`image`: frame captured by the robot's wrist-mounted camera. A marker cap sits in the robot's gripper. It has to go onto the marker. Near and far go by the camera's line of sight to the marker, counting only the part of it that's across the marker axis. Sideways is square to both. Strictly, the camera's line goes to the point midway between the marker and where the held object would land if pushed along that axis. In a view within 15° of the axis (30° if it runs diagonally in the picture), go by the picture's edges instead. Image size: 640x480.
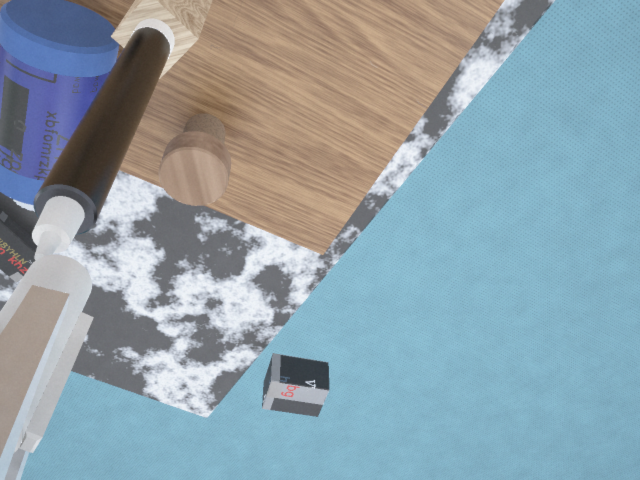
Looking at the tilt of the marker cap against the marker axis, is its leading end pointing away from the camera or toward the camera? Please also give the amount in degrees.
10 degrees away

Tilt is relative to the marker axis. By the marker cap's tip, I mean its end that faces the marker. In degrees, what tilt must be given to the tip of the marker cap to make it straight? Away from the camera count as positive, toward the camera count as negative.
-10°

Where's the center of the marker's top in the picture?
[40, 258]

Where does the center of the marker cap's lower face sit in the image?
[60, 280]

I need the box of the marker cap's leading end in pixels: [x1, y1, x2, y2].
[27, 254, 92, 306]

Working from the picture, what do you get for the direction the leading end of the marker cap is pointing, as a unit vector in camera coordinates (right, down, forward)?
[-0.07, -0.47, 0.88]

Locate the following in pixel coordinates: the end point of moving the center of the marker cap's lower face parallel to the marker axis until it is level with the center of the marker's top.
[66, 267]
